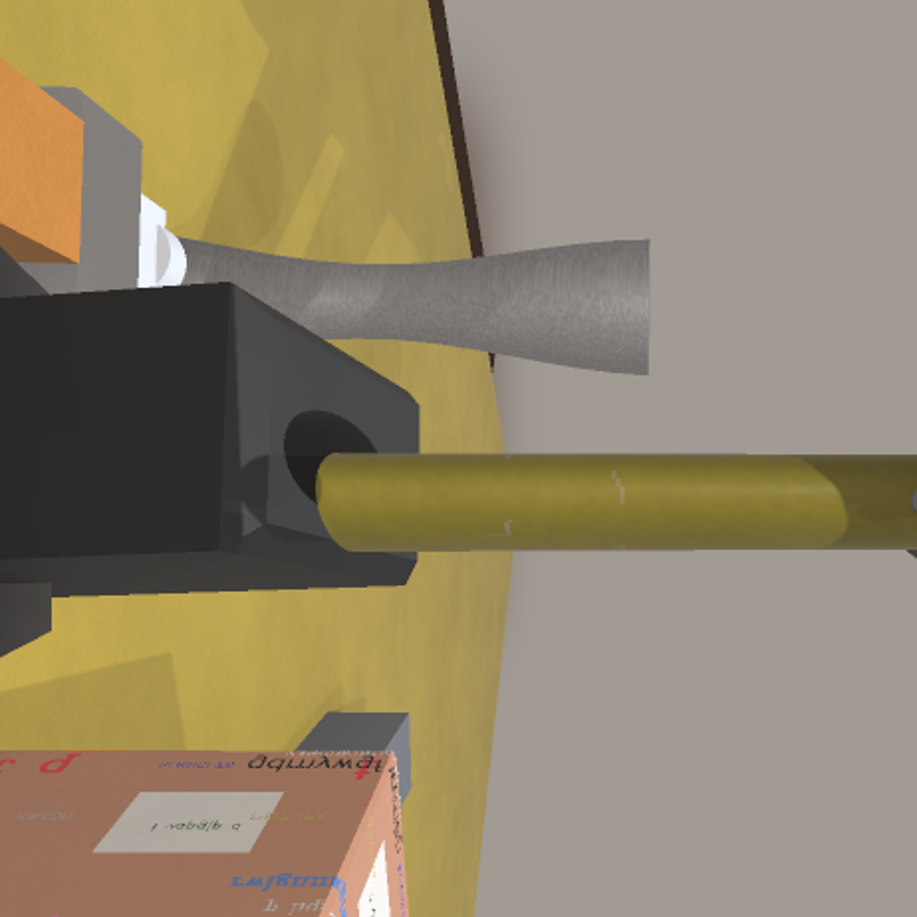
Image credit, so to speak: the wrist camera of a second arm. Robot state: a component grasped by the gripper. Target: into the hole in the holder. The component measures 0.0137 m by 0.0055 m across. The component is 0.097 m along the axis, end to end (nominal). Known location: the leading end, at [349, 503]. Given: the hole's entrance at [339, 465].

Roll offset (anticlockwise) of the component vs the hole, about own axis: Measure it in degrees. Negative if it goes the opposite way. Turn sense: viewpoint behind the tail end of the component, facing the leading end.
1
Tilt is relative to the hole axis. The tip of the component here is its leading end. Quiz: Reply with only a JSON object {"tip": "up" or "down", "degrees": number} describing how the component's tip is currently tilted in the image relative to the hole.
{"tip": "up", "degrees": 3}
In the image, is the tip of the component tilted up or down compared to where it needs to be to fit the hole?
up
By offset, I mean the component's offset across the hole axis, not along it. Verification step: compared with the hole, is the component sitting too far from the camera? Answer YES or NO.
NO
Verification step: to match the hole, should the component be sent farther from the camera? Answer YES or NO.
YES
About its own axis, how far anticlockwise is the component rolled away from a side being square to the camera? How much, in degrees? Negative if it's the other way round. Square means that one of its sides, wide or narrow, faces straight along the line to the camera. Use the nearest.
-8
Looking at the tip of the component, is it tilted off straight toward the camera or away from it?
Toward
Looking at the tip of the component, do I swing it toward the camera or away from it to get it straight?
Away
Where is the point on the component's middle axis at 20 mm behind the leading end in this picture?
[686, 503]
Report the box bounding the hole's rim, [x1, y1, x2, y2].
[284, 409, 384, 517]
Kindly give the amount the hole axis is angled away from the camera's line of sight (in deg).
64°
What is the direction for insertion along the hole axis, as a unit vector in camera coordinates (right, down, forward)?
[-0.99, 0.04, 0.13]
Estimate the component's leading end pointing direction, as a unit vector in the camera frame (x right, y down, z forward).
[-1.00, 0.00, -0.08]
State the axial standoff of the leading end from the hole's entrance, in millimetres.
7 mm
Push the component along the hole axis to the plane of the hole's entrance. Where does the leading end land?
[233, 508]
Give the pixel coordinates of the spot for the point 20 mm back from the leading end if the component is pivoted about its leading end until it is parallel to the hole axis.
[683, 489]
